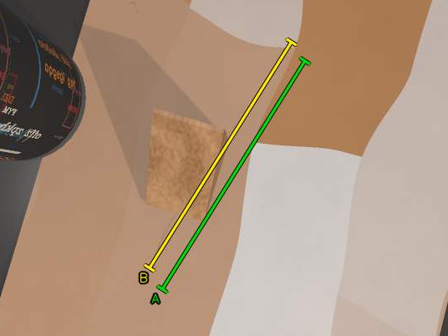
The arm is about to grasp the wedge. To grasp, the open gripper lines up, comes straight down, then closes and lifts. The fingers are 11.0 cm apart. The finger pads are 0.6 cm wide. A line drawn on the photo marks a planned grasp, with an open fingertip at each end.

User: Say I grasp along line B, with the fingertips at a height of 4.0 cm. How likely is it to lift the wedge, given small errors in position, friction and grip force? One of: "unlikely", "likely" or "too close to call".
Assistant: unlikely
